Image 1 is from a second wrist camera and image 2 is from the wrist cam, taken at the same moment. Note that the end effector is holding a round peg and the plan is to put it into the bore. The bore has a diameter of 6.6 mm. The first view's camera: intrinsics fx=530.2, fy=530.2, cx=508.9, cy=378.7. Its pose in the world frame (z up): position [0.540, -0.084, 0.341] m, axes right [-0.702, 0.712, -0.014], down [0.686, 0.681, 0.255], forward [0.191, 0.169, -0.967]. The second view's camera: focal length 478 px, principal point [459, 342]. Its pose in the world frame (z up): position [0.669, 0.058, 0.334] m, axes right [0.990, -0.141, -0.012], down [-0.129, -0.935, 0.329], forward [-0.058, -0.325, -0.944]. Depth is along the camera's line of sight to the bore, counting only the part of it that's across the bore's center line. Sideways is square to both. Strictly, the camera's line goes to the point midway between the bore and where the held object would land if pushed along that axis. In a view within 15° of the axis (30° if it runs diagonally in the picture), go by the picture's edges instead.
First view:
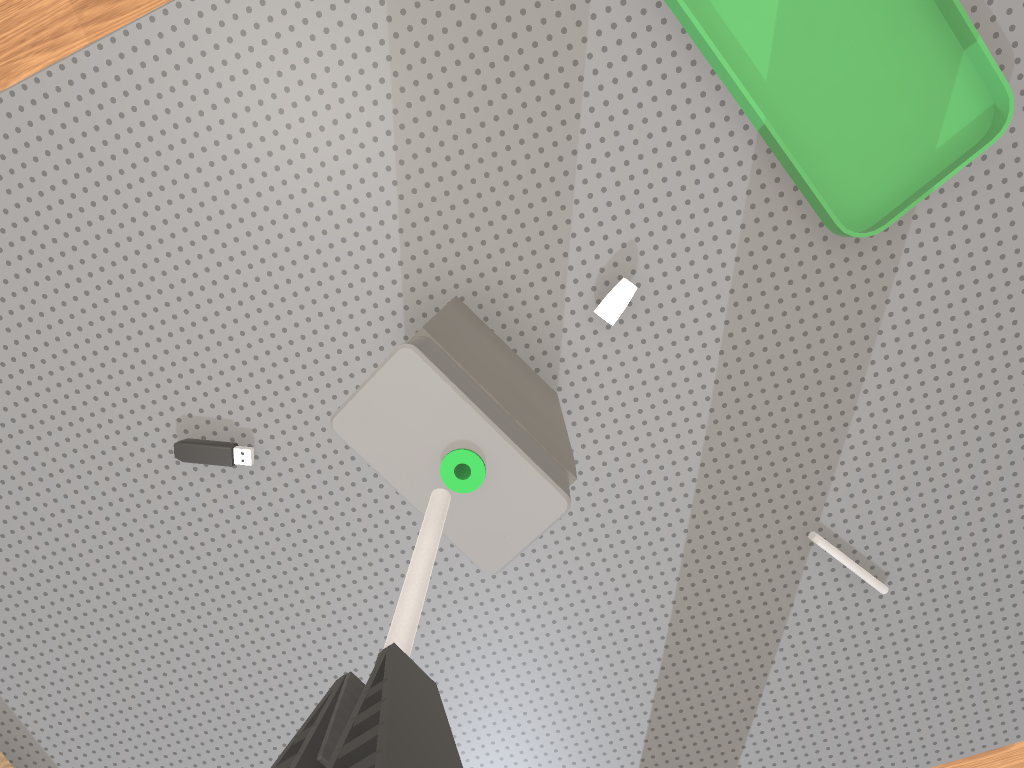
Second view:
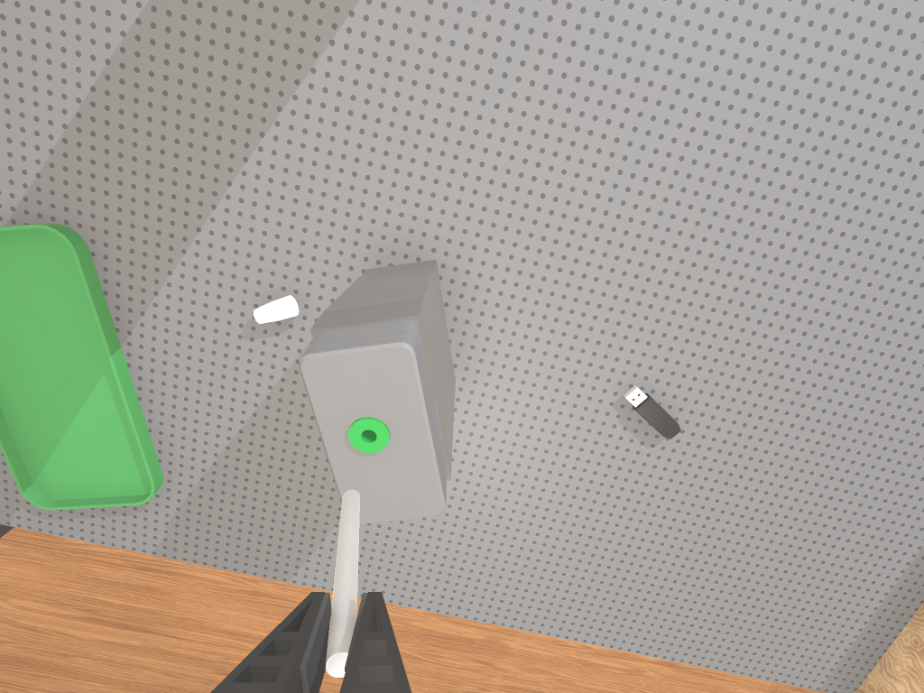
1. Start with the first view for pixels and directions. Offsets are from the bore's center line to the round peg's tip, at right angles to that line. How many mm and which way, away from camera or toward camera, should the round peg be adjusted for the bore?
3.0 mm away from the camera.
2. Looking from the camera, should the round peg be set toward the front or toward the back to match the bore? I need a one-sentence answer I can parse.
It should be set toward the back.
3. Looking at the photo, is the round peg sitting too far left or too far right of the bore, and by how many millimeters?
Too far left, 3.1 mm
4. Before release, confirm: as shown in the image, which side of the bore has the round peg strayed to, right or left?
Left
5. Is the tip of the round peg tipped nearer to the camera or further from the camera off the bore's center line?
nearer
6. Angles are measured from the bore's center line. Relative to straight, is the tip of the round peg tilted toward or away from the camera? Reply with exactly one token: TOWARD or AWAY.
TOWARD
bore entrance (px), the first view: [462, 471]
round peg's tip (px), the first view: [441, 496]
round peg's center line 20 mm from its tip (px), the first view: [427, 543]
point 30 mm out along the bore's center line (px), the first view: [447, 505]
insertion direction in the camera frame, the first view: [0.08, -0.20, 0.98]
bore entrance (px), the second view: [368, 436]
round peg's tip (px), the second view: [351, 497]
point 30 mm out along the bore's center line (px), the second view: [354, 485]
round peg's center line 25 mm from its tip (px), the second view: [348, 536]
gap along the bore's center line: 31.7 mm
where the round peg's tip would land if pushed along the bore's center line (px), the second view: [366, 444]
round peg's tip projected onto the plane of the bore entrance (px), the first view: [458, 461]
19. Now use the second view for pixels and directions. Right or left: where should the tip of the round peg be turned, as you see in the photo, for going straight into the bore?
right
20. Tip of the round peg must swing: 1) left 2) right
2
